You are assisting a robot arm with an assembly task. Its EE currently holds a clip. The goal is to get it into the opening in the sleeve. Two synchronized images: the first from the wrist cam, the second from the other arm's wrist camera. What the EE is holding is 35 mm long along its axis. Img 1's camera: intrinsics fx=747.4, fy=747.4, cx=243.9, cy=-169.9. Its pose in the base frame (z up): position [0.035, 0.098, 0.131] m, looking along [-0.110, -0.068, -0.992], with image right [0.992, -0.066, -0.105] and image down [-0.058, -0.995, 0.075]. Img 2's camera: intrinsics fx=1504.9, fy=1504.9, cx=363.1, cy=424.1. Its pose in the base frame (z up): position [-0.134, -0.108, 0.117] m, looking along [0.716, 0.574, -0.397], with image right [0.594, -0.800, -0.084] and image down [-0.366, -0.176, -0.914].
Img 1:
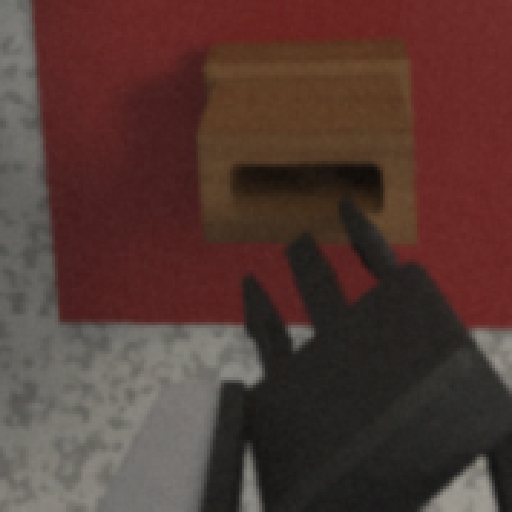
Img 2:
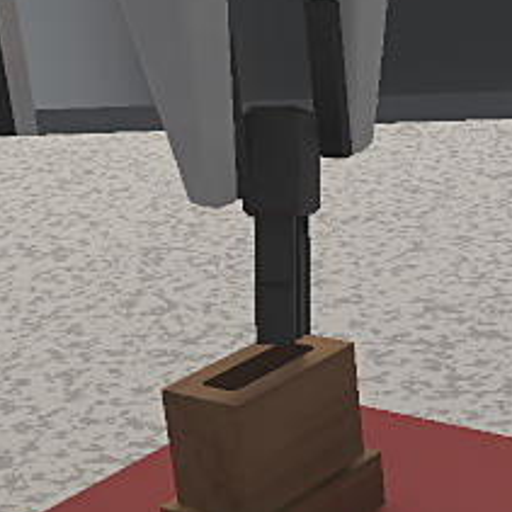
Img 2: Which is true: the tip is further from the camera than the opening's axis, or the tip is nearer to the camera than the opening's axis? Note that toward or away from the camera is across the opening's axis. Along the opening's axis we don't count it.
nearer
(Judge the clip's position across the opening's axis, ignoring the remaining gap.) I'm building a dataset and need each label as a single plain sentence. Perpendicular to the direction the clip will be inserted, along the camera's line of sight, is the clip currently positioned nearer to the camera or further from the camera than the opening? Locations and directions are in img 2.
It is positioned nearer to the camera.
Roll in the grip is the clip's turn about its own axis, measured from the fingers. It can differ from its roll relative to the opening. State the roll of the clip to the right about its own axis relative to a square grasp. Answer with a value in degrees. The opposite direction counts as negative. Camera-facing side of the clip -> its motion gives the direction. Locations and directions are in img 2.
32
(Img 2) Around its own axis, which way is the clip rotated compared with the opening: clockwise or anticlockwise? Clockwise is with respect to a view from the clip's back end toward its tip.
anticlockwise
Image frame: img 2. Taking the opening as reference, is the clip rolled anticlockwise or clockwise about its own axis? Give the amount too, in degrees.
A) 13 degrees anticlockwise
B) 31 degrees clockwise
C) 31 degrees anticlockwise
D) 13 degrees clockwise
C
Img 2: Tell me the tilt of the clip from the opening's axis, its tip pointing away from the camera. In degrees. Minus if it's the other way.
-14
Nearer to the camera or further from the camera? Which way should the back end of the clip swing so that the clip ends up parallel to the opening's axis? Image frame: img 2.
nearer
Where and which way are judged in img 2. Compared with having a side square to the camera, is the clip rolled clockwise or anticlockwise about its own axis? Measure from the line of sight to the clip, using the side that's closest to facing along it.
clockwise
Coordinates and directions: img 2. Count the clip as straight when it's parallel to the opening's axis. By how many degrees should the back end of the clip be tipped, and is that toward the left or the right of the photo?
6°, toward the left.
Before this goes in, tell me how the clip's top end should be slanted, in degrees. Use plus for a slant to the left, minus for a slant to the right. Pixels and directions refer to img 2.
+6°
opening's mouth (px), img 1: (306,189)
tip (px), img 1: (306,255)
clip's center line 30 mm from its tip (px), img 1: (381,434)
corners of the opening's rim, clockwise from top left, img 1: (228,163), (382,162), (385,214), (232,215)
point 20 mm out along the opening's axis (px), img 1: (301,290)
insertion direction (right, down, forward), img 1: [0.11, -0.07, 0.99]
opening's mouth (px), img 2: (259,365)
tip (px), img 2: (284,339)
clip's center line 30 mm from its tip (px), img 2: (282,140)
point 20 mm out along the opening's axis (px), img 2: (245,243)
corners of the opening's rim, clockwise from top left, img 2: (198,384), (283,340), (318,347), (234,392)
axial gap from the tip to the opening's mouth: 5.3 mm
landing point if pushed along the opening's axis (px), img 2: (287,371)
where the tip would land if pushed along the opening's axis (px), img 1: (307,230)
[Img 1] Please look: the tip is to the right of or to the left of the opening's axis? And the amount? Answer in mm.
right, 0.4 mm
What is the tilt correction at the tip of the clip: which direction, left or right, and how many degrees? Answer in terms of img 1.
Right, 14°
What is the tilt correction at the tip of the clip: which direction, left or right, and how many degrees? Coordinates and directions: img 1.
Right, 14°
